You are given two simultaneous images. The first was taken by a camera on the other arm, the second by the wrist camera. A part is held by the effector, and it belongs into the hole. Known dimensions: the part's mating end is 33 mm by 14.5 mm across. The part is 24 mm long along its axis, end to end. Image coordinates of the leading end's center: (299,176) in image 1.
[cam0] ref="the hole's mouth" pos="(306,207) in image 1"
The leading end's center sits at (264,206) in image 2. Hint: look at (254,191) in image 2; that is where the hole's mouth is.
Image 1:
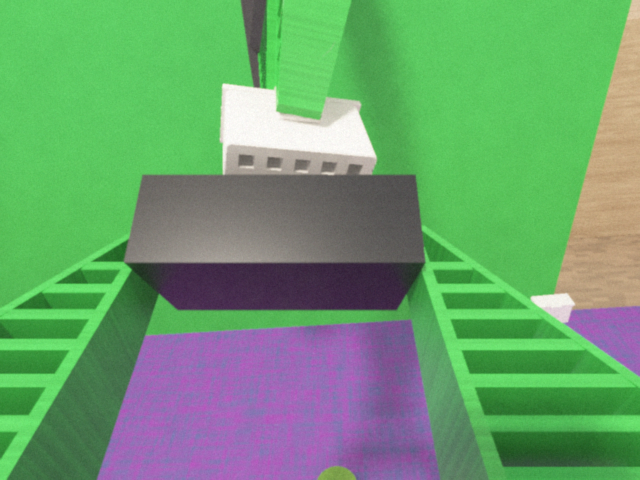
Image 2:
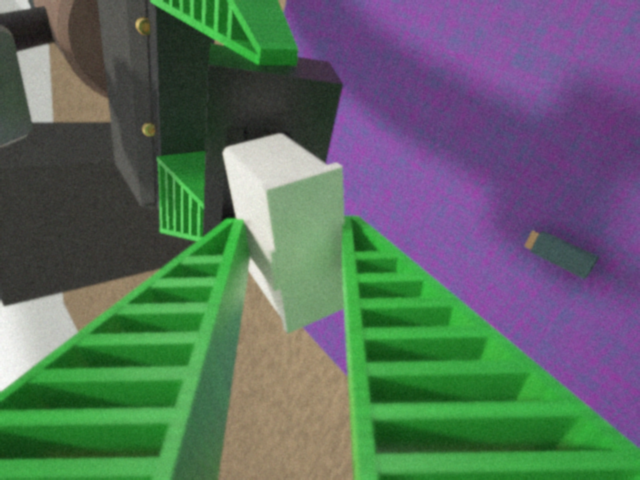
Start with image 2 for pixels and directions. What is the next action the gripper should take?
Swing the part's back end 19 degrees to the left and 5 degrees further from the camera, pivoting on its leading end. Roll it 13 degrees clockwise, as seen from its back end. Shift the part 2.2 mm to the left and 1.2 mm further from the camera. Then slide it straight in.
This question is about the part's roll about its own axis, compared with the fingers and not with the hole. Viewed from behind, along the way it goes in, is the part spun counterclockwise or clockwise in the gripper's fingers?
counterclockwise
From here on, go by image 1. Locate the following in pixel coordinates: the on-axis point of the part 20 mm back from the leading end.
(290,128)
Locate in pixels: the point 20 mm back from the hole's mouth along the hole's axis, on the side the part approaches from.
(307,131)
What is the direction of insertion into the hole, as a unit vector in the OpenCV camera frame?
[0.00, 0.91, -0.42]
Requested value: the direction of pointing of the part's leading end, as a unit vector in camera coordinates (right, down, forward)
[0.15, 0.72, -0.68]
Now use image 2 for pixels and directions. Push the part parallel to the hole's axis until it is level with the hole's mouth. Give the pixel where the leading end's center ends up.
(262,186)
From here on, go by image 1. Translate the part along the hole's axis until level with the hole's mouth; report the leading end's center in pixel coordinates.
(298,211)
